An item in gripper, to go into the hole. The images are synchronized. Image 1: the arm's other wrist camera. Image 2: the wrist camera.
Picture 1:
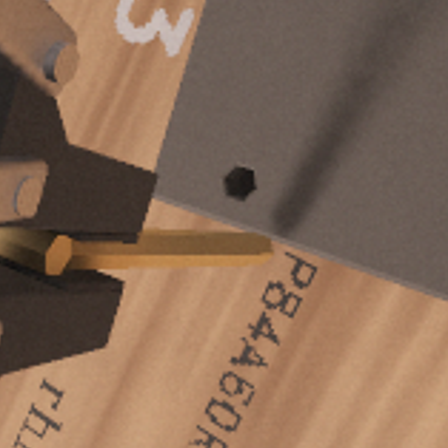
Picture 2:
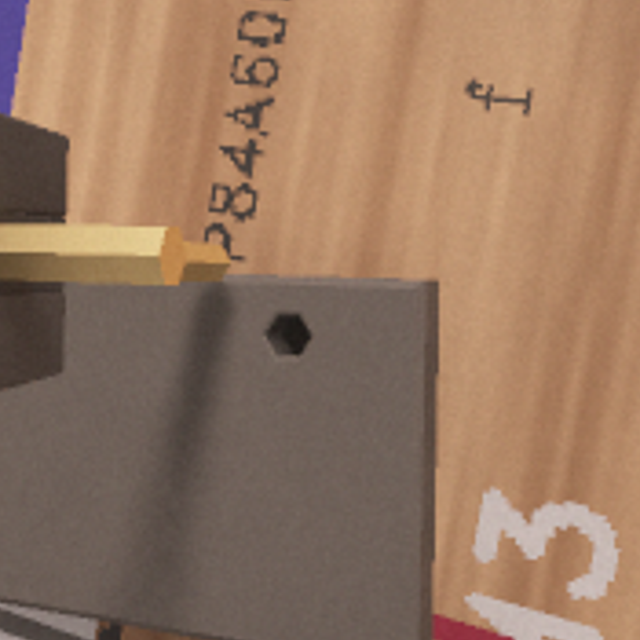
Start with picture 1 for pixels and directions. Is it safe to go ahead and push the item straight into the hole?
Not yet. Shift the item 12.5 mm toward the top of the picture and 7.4 mm away from the viewer. Then guide it straight in.
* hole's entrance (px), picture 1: x=239, y=182
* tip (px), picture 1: x=259, y=249
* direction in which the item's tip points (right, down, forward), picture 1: [0.55, 0.02, 0.83]
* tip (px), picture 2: x=211, y=262
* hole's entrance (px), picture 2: x=287, y=336
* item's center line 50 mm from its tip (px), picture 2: x=50, y=255
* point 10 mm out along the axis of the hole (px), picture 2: x=263, y=339
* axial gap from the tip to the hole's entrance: 4.9 mm
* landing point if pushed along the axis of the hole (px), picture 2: x=224, y=263
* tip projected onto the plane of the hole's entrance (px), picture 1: x=269, y=249
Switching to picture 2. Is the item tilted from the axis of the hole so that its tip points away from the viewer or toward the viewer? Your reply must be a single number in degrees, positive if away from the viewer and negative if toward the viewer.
0
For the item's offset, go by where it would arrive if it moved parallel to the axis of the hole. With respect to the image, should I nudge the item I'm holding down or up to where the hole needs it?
down
